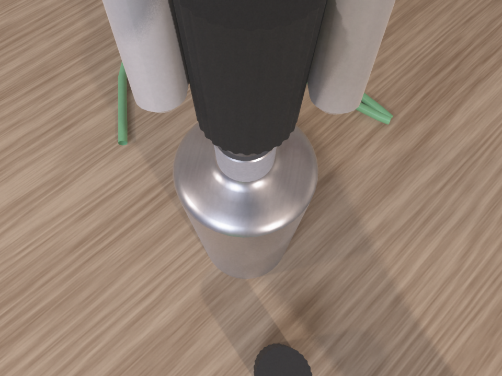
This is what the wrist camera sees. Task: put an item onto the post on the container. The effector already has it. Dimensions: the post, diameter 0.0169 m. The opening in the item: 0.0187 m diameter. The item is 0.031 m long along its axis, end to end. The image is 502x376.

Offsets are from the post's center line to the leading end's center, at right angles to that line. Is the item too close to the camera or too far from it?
Too close
